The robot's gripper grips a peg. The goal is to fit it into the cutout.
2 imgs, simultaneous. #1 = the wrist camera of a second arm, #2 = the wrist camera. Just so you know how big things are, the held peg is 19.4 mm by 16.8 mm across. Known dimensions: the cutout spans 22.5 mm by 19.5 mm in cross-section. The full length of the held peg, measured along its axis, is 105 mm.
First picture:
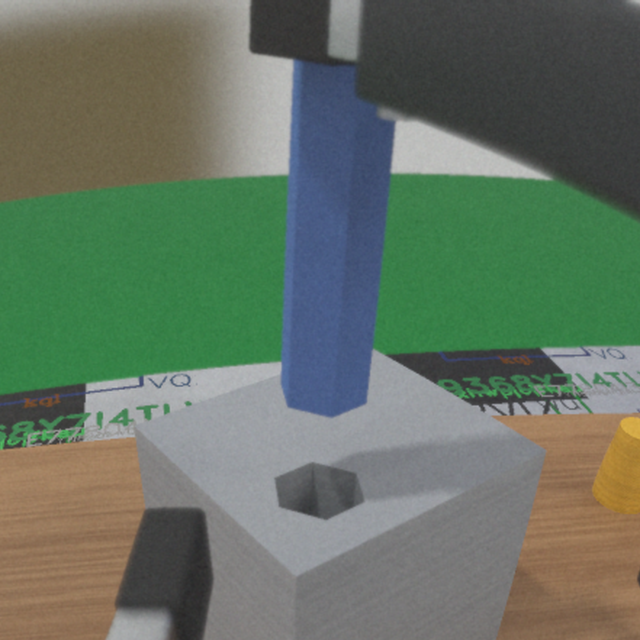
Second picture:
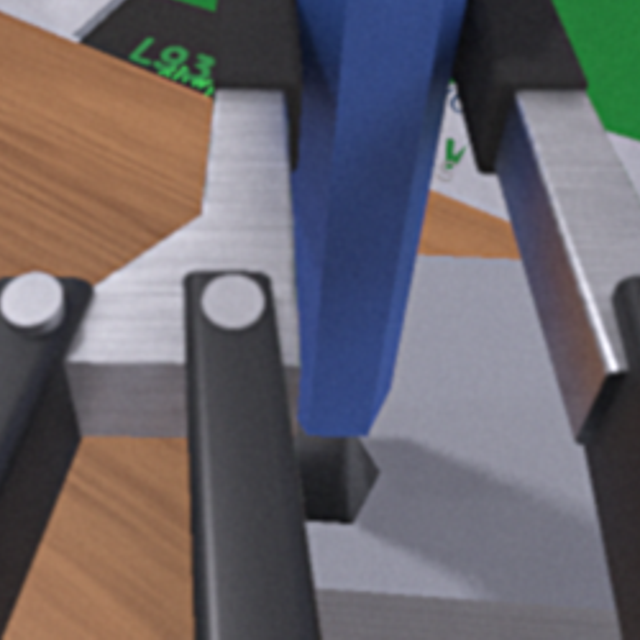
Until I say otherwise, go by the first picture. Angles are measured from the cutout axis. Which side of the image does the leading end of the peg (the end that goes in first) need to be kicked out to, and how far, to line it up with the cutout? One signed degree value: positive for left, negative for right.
-1.8°

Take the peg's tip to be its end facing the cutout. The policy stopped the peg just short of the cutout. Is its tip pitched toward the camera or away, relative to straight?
Its tip is pitched away from the camera.

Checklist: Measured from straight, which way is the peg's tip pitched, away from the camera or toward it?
The tip is pitched 1.9° away from the camera.

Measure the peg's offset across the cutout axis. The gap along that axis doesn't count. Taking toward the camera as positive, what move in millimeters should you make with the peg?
2 mm

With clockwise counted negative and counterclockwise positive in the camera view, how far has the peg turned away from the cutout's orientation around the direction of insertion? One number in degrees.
+2.7°

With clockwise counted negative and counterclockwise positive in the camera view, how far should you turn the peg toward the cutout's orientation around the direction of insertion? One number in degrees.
-2.7°
